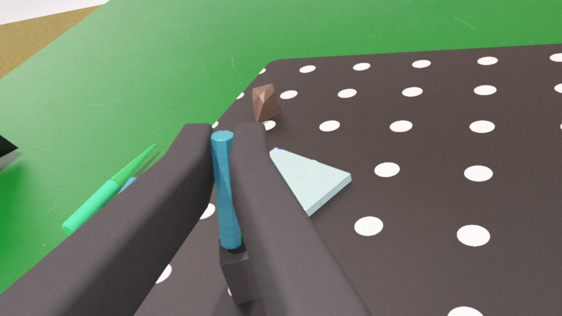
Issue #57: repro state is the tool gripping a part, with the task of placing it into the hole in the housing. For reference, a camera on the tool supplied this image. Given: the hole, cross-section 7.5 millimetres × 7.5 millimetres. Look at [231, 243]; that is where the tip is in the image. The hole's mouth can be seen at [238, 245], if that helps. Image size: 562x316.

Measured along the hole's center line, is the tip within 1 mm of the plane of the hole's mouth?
Yes
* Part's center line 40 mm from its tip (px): [222, 139]

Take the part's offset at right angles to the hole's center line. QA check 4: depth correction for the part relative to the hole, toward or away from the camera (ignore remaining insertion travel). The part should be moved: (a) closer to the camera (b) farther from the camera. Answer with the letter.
a

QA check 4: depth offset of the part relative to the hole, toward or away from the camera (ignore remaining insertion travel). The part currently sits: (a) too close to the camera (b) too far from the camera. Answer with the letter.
b
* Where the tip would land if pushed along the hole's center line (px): [232, 244]

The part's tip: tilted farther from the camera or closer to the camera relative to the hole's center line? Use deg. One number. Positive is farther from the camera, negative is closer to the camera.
-1
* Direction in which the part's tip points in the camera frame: [0.02, 0.88, 0.47]

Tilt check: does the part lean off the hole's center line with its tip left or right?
Left

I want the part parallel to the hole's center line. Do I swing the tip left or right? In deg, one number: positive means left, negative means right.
-12
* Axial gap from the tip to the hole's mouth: 1 mm

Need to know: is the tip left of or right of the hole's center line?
Left

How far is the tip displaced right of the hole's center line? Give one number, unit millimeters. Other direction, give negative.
-2
